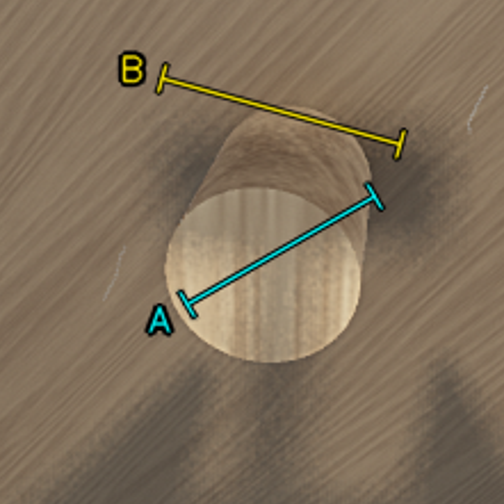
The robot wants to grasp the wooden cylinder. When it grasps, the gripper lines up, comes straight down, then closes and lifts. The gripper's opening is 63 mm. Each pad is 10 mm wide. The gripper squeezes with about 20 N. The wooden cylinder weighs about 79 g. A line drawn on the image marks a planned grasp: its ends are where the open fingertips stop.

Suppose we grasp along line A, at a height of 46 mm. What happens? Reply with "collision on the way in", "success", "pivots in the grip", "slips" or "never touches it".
success
